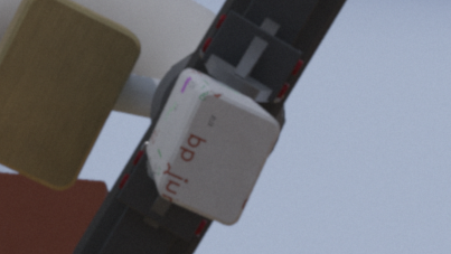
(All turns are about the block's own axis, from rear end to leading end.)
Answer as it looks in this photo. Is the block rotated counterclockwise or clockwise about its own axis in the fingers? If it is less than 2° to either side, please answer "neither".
Counterclockwise
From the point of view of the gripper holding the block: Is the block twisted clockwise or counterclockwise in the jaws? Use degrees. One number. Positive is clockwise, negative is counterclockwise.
6
